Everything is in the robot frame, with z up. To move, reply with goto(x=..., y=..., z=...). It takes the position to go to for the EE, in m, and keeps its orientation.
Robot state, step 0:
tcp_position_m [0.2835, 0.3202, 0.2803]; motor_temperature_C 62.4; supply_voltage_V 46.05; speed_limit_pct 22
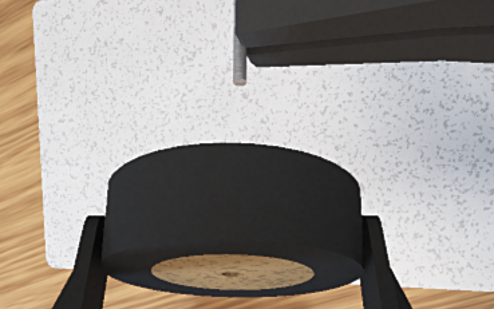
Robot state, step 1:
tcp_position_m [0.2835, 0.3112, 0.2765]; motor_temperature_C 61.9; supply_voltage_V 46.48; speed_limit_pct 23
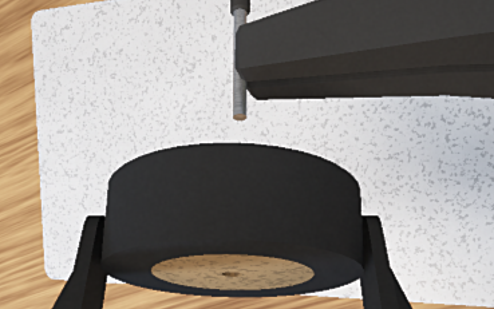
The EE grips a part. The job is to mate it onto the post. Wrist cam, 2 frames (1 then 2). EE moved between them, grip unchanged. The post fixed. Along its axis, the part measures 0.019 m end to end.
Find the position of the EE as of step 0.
[0.2835, 0.3202, 0.2803]
